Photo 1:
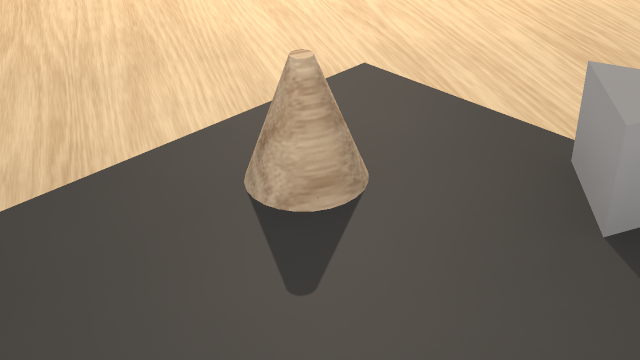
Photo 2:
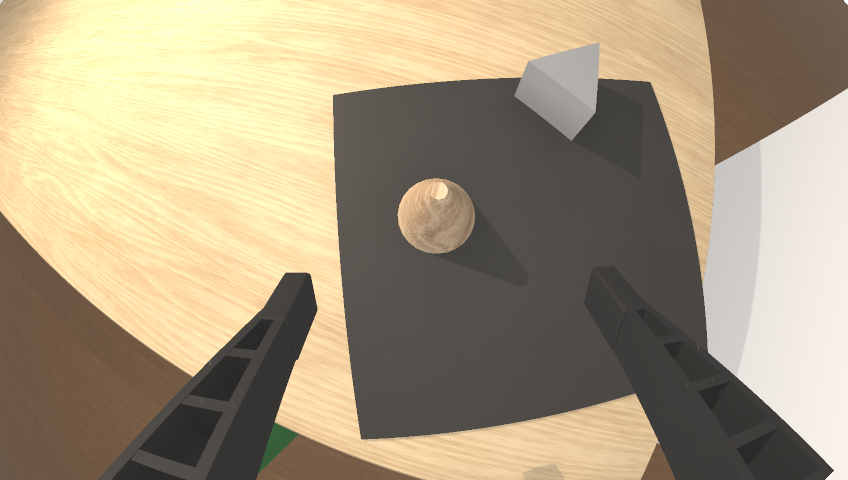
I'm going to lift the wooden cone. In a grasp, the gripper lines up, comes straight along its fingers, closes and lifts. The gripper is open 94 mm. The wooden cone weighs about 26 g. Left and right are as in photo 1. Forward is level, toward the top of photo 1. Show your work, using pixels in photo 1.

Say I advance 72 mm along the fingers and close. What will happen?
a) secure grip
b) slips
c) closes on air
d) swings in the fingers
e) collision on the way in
Open fingertips: (213, 33) and (366, 112)
Their height above the table: 51 mm
Way in: clear.
Between the pads: nothing. They close 3 mm short of it.
Answer: c
